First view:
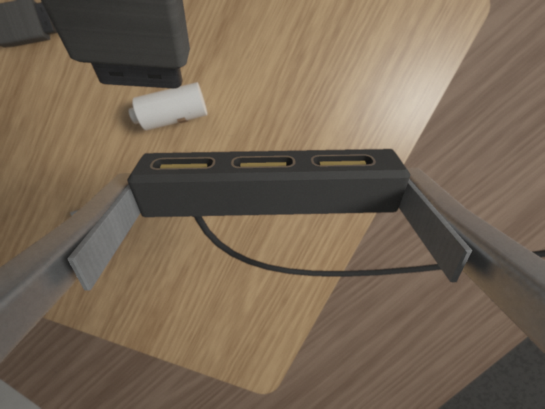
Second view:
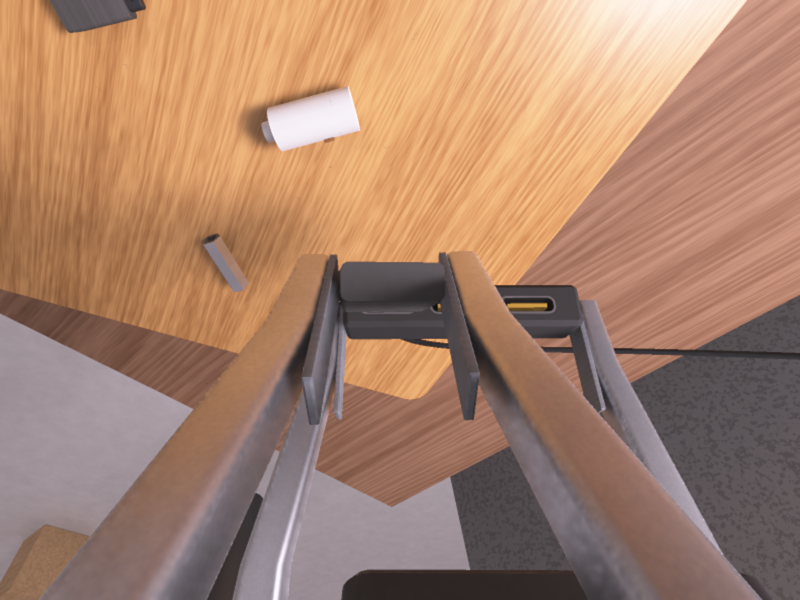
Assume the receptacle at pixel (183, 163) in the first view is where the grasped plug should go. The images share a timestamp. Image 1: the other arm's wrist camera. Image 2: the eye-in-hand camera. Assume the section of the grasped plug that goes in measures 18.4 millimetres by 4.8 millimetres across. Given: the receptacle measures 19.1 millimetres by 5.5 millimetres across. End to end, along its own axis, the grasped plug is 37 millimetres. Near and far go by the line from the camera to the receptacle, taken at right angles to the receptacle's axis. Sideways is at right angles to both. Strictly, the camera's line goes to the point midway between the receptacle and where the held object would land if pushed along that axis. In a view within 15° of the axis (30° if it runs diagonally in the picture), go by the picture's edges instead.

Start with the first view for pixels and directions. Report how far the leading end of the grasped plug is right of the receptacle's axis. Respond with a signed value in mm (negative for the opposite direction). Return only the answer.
-4.8

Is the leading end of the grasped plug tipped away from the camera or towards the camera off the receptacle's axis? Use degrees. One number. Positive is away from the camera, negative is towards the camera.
18

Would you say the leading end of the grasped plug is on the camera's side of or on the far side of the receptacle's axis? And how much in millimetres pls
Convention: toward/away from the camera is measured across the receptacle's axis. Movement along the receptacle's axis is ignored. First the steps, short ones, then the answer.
The first view: leading end at (141, 80), receptacle at (183, 163)
The second view: leading end at (381, 298), receptacle at (387, 305)
Let g be the gap along the axis, d the offset away from the first view's camera, and s the offset to the right in the first view
s ≈ -4.8 mm
In the first view it looks 20.2 mm out along the axis: 0.86 g + 0.51 d + 0.01 s = 20.2
In the second view it looks 2.0 mm out along the axis: 0.38 g + 0.87 d + 0.3 s = 2.0
Solving: g = 28.6 mm, d = -8.5 mm
Answer: camera's side, 8.5 mm

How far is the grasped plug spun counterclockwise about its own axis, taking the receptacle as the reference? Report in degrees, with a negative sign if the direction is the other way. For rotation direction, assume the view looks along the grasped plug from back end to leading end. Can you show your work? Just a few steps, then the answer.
Across its leading end, its midline runs from (100, 78) to (182, 83)
Matched to the receptacle, that would run from (100, 77) to (182, 83)
So it's rolled about 1° counterclockwise
Answer: 1

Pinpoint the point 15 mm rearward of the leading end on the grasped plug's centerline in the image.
(119, 9)

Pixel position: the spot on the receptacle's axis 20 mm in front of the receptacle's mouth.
(168, 101)

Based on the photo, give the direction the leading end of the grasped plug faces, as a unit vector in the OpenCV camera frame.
[-0.09, 0.53, 0.84]

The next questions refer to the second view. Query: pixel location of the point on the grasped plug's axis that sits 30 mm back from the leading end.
(390, 285)

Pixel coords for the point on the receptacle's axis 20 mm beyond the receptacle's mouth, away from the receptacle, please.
(387, 281)

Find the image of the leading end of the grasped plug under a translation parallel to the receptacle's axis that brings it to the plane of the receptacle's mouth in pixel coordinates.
(383, 330)

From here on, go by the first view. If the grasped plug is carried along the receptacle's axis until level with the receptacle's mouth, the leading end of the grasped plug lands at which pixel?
(170, 181)
